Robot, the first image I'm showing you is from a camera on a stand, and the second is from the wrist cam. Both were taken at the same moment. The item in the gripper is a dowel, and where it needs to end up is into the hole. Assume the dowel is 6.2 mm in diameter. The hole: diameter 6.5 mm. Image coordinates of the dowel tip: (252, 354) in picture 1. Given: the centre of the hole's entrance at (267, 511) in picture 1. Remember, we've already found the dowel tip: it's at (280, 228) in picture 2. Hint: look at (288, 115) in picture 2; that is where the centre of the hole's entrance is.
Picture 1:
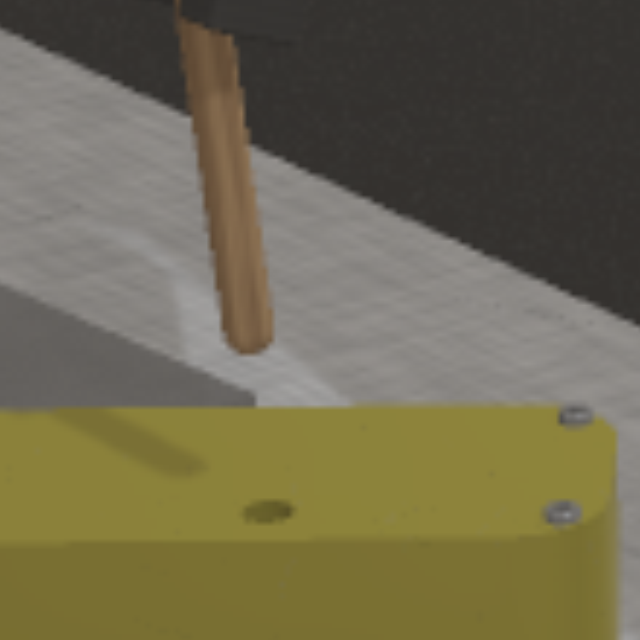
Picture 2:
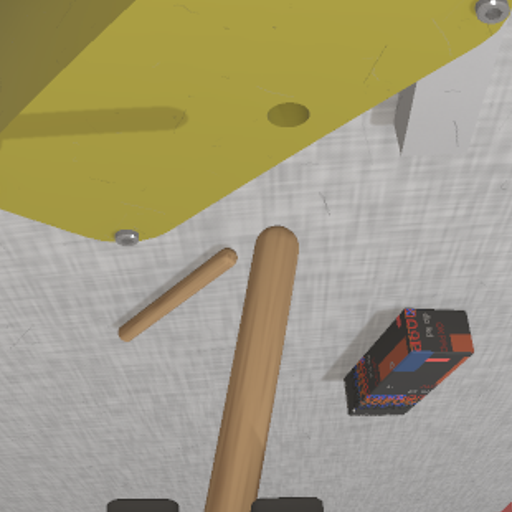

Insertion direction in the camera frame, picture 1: [-0.02, 0.96, 0.29]
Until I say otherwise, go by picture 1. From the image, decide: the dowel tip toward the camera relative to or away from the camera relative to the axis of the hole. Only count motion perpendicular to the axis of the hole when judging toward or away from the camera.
Away
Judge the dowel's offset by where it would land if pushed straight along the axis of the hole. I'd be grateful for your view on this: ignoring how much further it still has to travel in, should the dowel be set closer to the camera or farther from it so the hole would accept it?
closer
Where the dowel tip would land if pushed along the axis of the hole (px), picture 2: (273, 114)
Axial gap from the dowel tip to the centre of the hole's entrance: 20 mm
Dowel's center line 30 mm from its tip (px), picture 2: (243, 433)
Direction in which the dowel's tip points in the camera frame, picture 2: [0.19, -0.91, 0.36]
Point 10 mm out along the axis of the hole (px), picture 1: (264, 436)
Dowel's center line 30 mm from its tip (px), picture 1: (217, 114)
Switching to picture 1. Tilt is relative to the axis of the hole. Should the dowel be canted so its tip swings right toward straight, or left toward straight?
Left
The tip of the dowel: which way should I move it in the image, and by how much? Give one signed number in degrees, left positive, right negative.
6°
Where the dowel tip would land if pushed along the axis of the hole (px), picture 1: (258, 505)
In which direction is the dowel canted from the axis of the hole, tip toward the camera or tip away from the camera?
Toward
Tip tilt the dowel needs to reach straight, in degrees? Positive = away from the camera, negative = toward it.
+10°
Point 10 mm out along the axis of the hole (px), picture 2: (292, 170)
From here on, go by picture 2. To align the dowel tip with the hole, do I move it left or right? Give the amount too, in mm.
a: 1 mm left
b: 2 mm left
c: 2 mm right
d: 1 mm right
c
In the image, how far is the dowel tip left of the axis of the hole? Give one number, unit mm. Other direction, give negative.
+2
